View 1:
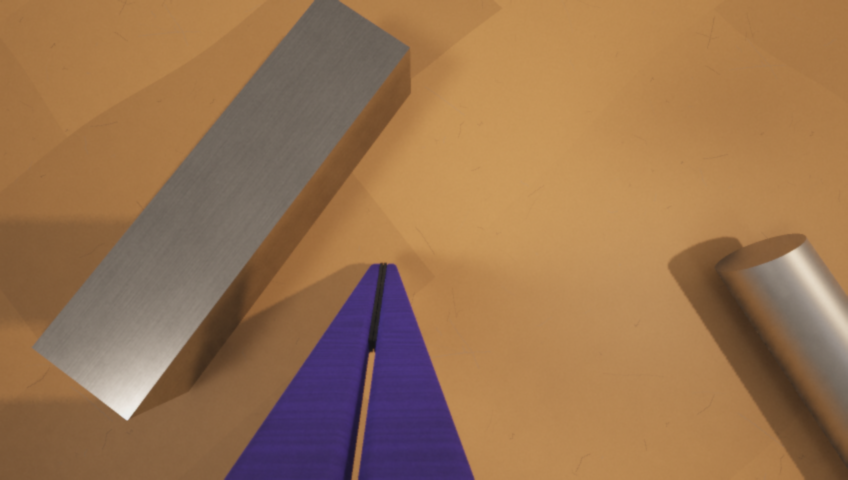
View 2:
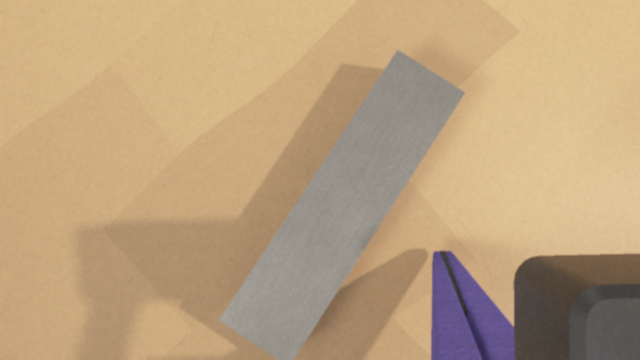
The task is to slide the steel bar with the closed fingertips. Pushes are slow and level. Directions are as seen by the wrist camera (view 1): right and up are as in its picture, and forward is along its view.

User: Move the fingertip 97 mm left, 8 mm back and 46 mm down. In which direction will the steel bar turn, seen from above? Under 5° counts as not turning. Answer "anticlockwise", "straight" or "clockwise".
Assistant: clockwise

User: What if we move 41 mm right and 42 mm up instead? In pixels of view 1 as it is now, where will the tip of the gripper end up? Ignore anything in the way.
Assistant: (509, 137)

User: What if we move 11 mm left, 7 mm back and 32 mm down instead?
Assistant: (345, 374)
